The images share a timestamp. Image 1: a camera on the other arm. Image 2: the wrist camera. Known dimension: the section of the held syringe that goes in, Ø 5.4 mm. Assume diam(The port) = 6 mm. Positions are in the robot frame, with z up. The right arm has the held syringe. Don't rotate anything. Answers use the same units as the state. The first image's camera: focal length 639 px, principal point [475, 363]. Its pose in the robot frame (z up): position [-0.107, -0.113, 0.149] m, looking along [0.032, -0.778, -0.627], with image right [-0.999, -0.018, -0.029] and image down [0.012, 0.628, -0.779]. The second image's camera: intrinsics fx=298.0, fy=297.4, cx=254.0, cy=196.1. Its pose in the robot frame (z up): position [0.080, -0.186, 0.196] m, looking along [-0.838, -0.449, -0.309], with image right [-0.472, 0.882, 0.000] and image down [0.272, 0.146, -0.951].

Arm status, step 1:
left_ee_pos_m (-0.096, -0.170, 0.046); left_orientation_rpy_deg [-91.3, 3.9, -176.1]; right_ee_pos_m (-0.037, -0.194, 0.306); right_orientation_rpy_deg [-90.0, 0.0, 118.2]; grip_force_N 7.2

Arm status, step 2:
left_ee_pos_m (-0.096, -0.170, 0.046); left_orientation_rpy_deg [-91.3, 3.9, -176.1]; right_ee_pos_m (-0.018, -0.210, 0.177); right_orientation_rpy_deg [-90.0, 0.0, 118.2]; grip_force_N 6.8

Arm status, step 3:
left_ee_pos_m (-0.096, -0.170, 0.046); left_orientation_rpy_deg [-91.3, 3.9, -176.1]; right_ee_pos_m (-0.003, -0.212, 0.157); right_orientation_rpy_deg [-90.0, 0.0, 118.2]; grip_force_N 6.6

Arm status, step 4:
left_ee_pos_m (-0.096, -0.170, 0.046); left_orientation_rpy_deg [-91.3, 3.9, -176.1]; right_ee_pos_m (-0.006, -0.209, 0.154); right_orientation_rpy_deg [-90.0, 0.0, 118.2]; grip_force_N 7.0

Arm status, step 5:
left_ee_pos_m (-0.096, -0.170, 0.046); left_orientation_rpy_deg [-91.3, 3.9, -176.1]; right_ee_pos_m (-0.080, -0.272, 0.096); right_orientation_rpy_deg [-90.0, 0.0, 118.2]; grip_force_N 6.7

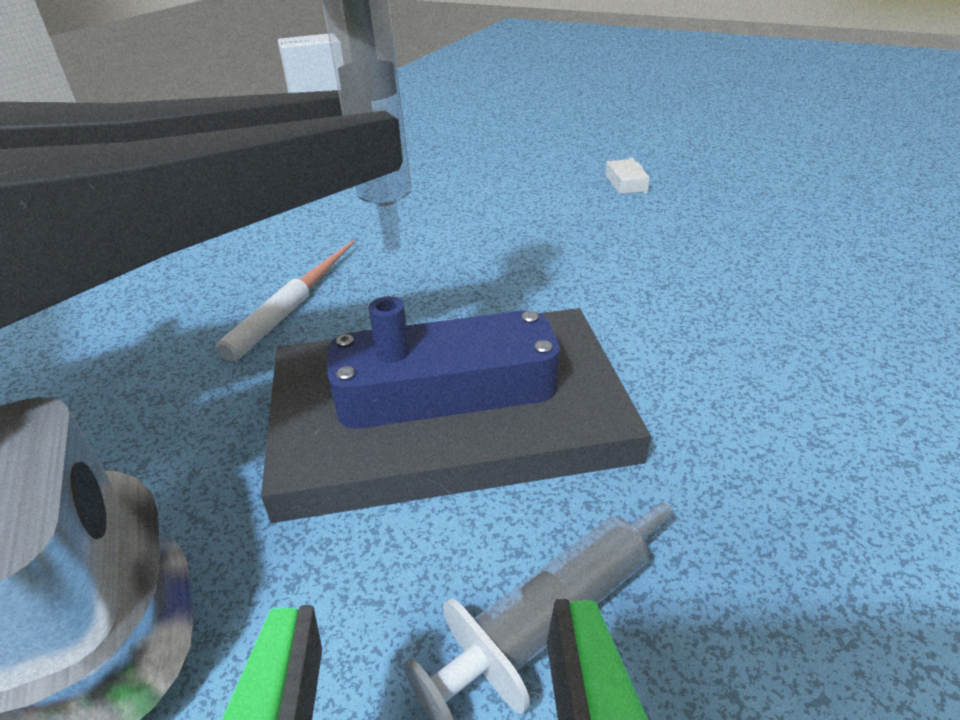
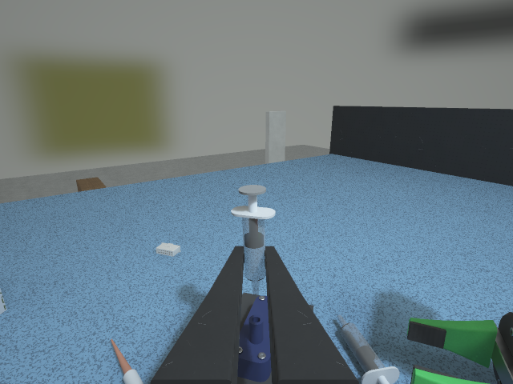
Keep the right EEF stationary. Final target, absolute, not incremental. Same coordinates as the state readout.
(-0.080, -0.272, 0.096)
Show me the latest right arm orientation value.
[-90.0, 0.0, 118.2]
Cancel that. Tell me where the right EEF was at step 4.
(-0.006, -0.209, 0.154)
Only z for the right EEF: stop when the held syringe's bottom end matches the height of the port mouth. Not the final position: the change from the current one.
(0.000, 0.000, -0.018)
